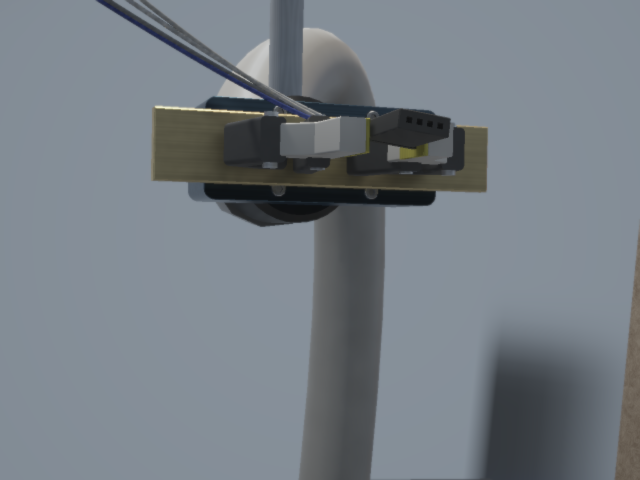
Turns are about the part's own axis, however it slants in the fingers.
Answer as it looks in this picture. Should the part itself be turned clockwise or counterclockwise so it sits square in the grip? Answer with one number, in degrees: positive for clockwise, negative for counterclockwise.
-7

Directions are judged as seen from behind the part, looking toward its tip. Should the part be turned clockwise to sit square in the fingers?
Yes

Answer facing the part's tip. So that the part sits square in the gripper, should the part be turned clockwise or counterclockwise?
Counterclockwise

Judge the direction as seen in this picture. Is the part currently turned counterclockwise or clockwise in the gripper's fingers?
Clockwise
